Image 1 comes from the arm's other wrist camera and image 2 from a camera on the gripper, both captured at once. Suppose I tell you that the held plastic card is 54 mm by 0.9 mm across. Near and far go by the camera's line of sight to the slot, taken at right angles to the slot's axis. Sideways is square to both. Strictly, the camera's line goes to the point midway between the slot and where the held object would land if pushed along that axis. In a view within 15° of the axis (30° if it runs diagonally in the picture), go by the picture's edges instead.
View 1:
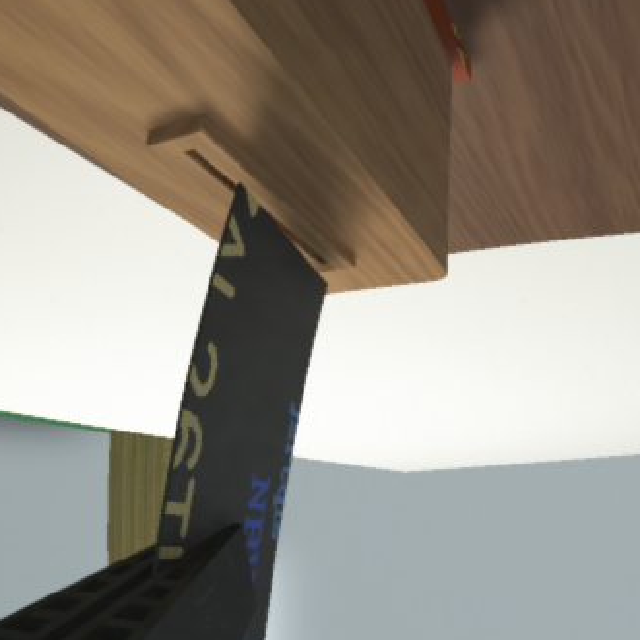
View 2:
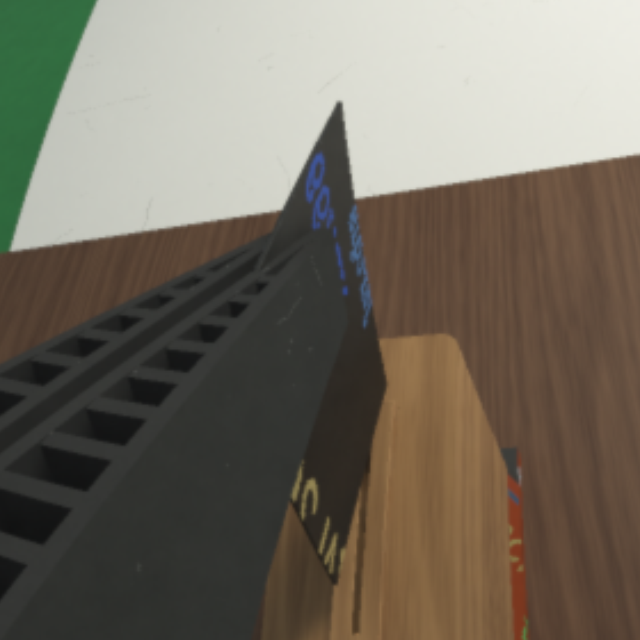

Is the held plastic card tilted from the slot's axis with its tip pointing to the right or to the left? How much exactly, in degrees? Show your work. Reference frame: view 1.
Tip at x=289, y=240
50 mm back along its center line: x=237, y=480
If it were straight, that would be at x=278, y=484
The difference has a component of 41.3 px to the left
At about 5.04 px/mm, that's 41.3 / 5.04 = 8.2 mm
Its rear end leans asin(8.2 / 50) = 9° that way, so its tip points to the right
Answer: 9° right
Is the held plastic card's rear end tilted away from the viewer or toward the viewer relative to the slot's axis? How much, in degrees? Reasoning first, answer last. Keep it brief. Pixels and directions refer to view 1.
If it were straight, the held plastic card would be seen about 66° from end-on
It's seen about 71° from end-on
Its rear end leans 71 - 66 = 5° away from the viewer, so its tip points toward the viewer
Answer: 5° away
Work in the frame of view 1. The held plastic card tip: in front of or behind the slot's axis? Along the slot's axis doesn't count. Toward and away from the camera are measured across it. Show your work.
View 1: tip at x=289, y=240, slot at x=266, y=215
View 2: tip at x=360, y=479, slot at x=361, y=519
Let g be the gap along the axis, d the offset away from view 1's camera, and s the offset to the right in view 1
s ≈ 5.3 mm
In view 1 it looks 4.8 mm out along the axis: 0.9 g + 0.43 d - 0.01 s = 4.8
In view 2 it looks 5.6 mm across the axis (right is positive): 0.93 d - 0.37 s = 5.6
Solving: g = 1.5 mm, d = 8.1 mm
Answer: behind
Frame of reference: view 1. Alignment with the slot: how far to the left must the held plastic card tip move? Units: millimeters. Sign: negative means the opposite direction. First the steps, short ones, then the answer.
Tip at x=289, y=240, slot at x=266, y=215
Gap along the axis ≈ 1.5 mm
Pushed straight in, it lands at x=290, y=233
Its miss has a component of 25.5 px to the right
Scale that way ≈ 4.86 px/mm
Offset = 25.5 / 4.86 = 5.2 mm
Answer: 5.2
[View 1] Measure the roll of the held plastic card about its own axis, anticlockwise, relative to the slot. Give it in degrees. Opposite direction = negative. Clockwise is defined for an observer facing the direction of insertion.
-8
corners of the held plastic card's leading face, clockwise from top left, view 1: x=240, y=185, x=245, y=185, x=326, y=281, x=323, y=281
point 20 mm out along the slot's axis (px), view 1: x=257, y=311
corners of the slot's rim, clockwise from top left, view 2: x=367, y=421, x=373, y=421, x=358, y=630, x=351, y=630
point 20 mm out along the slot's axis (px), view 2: x=329, y=476
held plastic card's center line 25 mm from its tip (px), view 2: x=342, y=421
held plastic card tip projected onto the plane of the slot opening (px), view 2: x=363, y=482
